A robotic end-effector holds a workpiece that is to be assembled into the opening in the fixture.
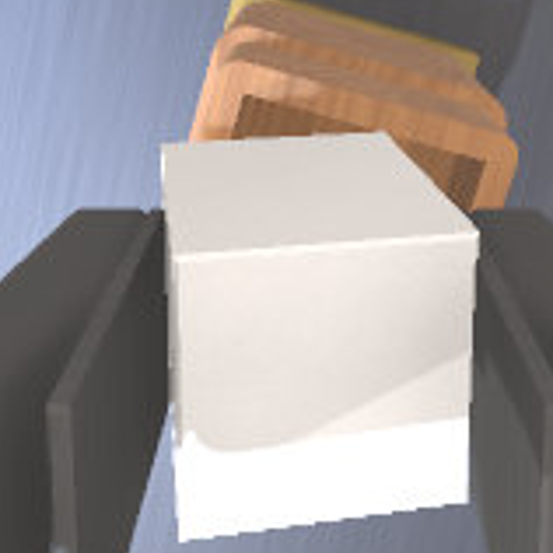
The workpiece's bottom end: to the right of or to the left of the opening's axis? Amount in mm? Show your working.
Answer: Leading end at (274, 242), opening at (330, 243)
Gap along the axis ≈ 3.0 mm
Pushed straight in, it lands at (275, 232)
Its miss has a component of 54.5 px to the left
Scale that way ≈ 8.48 px/mm
Offset = 54.5 / 8.48 = 6.4 mm
Answer: 6.4 mm left
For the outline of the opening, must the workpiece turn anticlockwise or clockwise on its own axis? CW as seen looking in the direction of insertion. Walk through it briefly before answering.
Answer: Across its leading end, its midline runs from (167, 250) to (377, 234)
Matched to the opening, that would run from (171, 221) to (373, 261)
So it's rolled about 16° anticlockwise
Answer: clockwise
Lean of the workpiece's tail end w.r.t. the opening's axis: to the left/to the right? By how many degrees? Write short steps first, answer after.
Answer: Leading end at (274, 242)
20 mm back along its center line: (308, 329)
If it were straight, that would be at (266, 322)
The difference has a component of 41.4 px to the right
At about 10.84 px/mm, that's 41.4 / 10.84 = 3.8 mm
Its tail end leans asin(3.8 / 20) = 11° that way, so its leading end points to the left
Answer: 11° right
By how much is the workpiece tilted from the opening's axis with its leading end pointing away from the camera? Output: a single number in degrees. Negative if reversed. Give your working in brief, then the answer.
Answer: Leading end at (274, 242)
20 mm back along its center line: (308, 329)
If it were straight, that would be at (266, 322)
The difference has a component of 8.4 px further from the camera
At about 10.22 px/mm, that's 8.4 / 10.22 = 0.8 mm
Its tail end leans asin(0.8 / 20) = 2° that way, so its leading end points nearer to the camera
Answer: -2
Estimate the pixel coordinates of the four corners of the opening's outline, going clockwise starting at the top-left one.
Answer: (243, 93), (486, 161), (412, 387), (178, 324)
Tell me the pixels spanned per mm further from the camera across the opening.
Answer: 8.1
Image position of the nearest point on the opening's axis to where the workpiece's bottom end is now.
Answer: (330, 253)
